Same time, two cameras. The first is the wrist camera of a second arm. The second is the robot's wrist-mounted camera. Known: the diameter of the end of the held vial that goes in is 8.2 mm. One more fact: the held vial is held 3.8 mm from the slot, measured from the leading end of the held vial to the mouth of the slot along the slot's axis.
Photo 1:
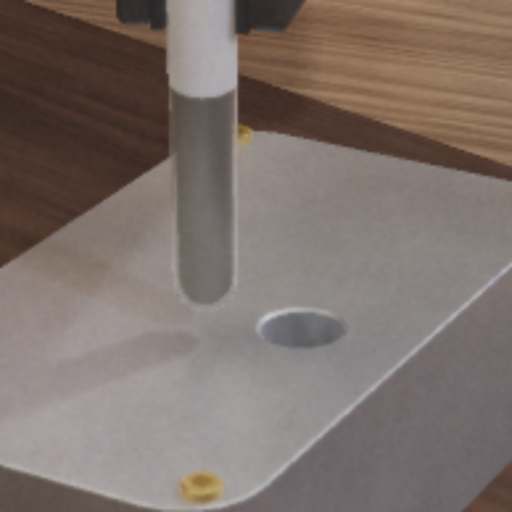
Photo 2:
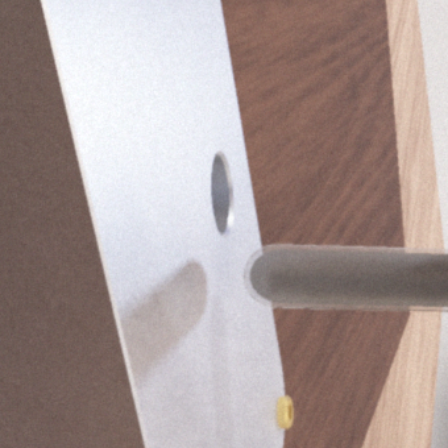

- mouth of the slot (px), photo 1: (301, 327)
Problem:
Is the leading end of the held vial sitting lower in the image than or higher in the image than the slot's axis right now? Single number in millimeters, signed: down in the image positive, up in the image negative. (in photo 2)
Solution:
10.7
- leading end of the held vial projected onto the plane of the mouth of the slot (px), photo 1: (206, 331)
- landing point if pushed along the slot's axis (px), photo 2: (214, 276)
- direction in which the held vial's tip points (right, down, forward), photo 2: [-1.00, -0.03, -0.07]
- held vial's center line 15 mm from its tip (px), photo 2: (360, 278)
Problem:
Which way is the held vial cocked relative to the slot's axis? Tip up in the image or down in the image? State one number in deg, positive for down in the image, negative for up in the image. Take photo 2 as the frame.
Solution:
-5
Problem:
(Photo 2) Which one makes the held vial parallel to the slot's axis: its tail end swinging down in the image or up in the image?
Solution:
up
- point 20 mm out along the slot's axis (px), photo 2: (371, 186)
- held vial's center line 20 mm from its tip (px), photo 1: (204, 172)
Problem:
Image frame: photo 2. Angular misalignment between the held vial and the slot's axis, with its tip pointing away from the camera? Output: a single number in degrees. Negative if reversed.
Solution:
-8
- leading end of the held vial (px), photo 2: (244, 275)
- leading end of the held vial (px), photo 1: (206, 305)
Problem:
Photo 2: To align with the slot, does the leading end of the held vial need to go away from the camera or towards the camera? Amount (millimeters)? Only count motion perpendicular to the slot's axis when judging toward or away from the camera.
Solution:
6.1 mm away
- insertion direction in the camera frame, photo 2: [-1.00, 0.05, 0.08]
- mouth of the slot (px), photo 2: (222, 194)
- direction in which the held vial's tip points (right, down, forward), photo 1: [0.00, 0.73, 0.68]
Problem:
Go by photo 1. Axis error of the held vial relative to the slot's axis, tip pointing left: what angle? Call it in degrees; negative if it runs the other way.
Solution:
1
